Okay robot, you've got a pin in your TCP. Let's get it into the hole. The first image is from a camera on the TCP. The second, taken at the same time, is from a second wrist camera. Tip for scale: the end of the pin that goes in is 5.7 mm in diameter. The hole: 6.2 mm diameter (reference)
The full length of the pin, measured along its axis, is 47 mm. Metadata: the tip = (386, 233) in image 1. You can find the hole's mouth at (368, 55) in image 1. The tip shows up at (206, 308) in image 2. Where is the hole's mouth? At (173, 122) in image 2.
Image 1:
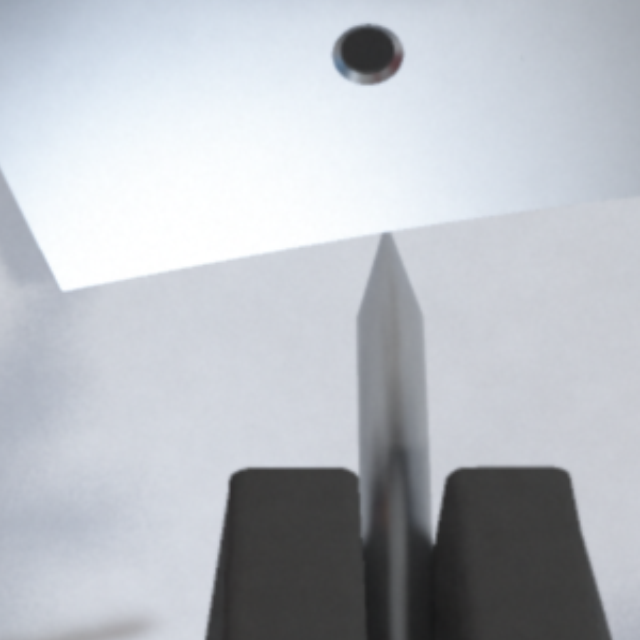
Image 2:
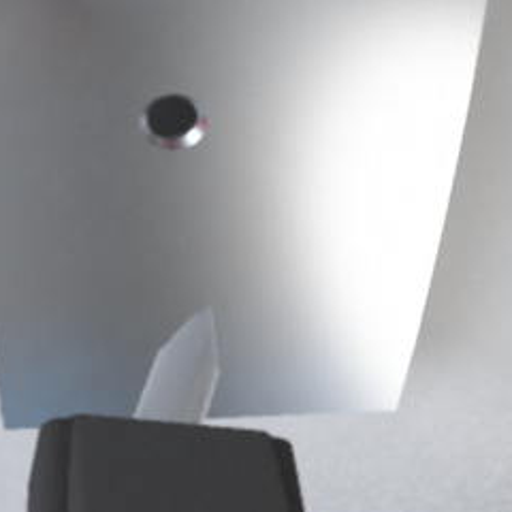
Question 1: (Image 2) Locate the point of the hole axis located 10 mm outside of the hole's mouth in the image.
(182, 170)
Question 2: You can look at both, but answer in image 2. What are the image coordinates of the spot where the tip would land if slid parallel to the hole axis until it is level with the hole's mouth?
(173, 121)
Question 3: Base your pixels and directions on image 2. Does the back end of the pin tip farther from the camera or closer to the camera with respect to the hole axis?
Closer
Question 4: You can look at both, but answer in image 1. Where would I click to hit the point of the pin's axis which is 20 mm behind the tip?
(393, 447)
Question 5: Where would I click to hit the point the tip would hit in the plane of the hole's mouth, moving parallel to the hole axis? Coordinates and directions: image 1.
(367, 55)
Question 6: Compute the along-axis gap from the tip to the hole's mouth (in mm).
33
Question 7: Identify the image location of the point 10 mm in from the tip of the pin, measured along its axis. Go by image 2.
(183, 376)
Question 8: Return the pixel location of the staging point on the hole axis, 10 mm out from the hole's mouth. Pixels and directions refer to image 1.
(373, 100)
